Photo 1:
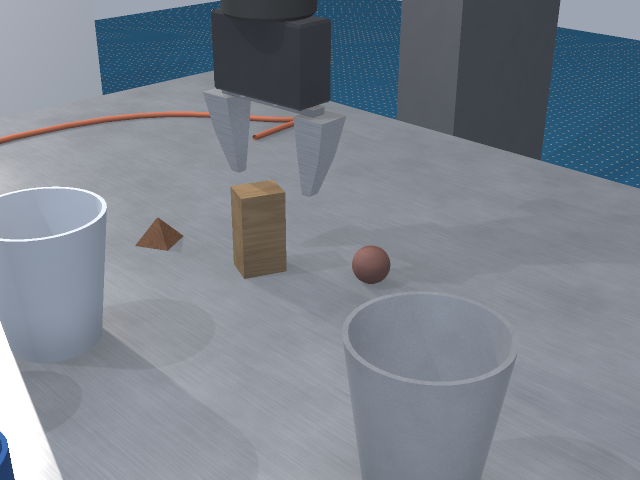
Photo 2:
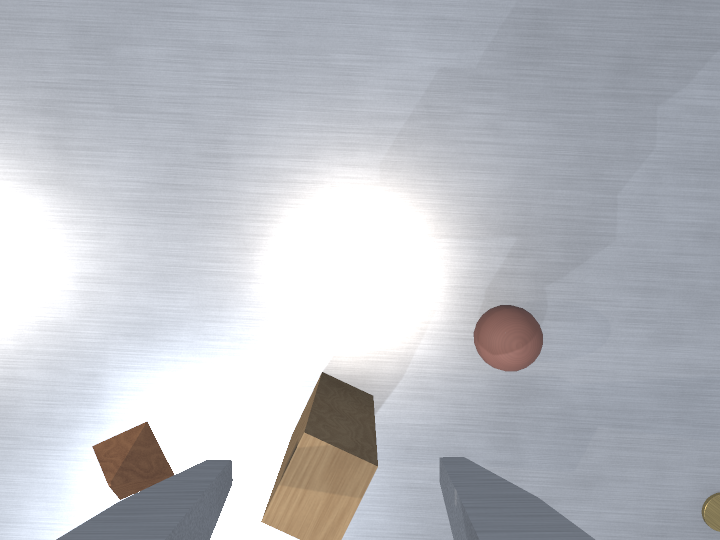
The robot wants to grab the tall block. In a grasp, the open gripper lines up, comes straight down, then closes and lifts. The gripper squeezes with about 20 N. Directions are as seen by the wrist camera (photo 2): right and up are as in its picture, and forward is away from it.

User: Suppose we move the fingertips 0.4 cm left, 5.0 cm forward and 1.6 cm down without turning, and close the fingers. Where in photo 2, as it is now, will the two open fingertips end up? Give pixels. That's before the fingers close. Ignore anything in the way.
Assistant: (255, 456) and (410, 454)

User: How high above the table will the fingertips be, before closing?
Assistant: 2.4 cm

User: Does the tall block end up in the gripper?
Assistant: Yes

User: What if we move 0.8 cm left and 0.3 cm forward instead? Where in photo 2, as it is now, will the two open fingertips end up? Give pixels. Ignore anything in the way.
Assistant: (211, 467) and (415, 465)

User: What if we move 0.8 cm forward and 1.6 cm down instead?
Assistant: (238, 507) and (435, 505)

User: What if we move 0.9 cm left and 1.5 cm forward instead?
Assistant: (219, 453) and (408, 451)

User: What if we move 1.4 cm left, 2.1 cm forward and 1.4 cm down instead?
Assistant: (211, 484) and (393, 482)
